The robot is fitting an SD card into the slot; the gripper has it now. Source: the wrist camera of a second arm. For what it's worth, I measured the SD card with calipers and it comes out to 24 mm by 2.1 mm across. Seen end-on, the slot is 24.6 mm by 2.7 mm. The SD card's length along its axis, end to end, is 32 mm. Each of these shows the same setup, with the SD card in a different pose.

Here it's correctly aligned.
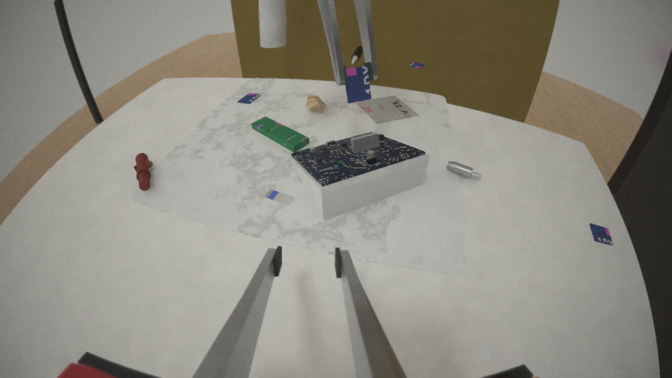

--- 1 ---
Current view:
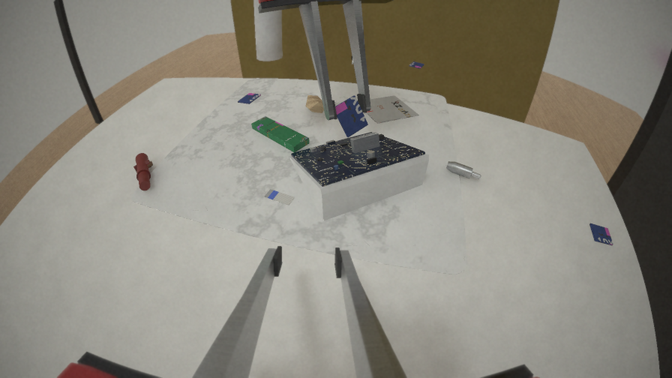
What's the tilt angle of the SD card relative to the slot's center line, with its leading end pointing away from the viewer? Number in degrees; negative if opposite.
+9

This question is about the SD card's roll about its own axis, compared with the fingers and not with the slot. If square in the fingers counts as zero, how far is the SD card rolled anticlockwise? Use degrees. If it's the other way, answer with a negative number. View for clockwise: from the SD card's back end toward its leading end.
0
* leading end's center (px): (357, 131)

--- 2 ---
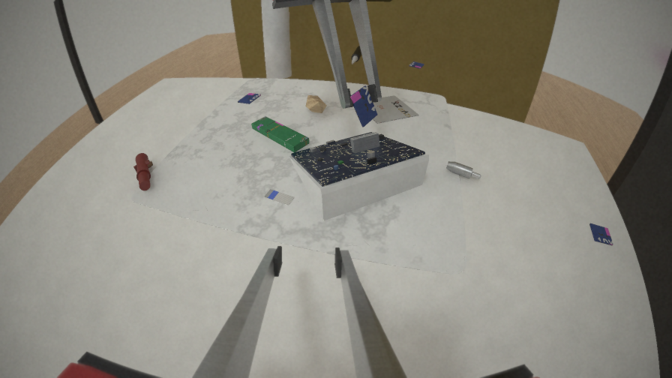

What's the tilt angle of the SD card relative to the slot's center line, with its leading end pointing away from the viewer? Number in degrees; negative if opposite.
+9

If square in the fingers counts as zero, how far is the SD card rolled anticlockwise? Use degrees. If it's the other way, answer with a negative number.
+22
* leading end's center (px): (370, 120)

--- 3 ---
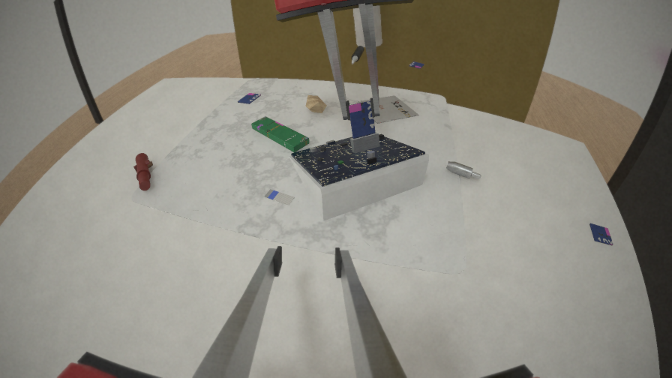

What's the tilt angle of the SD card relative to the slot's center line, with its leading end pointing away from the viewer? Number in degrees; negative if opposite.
0

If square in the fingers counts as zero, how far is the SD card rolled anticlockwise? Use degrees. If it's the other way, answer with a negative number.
+30
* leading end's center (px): (364, 135)

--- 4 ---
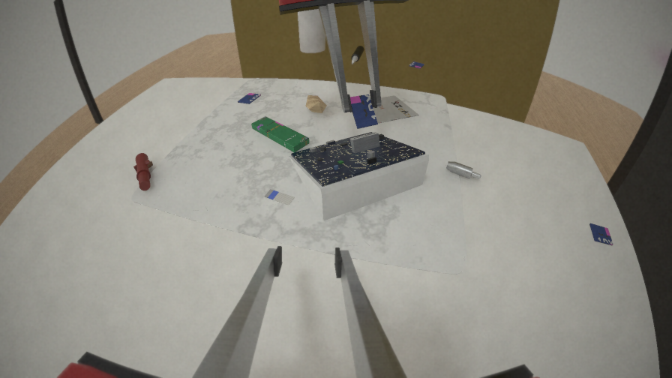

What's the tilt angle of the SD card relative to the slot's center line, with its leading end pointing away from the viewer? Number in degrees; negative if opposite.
-19

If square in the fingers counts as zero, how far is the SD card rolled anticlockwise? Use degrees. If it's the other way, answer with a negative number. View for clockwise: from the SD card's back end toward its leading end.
+19
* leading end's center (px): (367, 126)

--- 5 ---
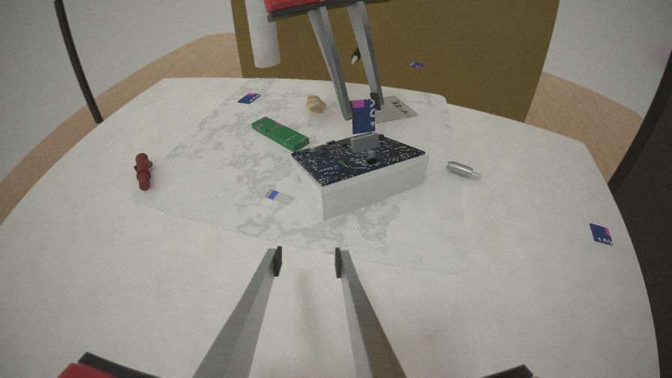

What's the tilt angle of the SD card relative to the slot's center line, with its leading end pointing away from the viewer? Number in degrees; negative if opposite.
-1

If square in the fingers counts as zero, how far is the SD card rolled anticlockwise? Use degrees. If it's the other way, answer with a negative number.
0
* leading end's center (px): (364, 132)

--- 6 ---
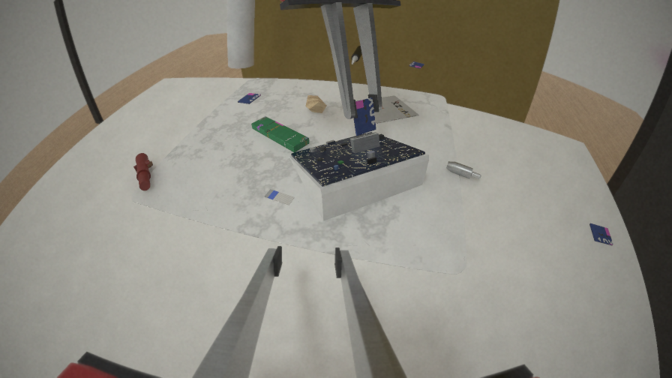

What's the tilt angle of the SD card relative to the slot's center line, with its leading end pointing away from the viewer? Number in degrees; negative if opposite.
0

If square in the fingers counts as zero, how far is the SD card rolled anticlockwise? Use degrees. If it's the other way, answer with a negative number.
0
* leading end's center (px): (366, 132)

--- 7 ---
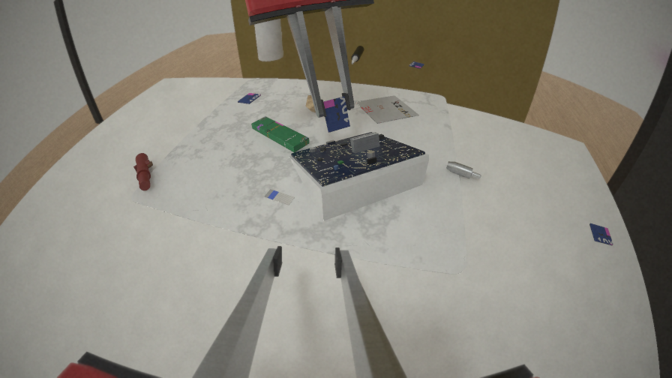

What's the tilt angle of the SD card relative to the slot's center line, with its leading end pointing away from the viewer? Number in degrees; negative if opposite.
+1

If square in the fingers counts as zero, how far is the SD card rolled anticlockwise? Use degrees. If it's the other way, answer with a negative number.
0
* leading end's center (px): (339, 129)
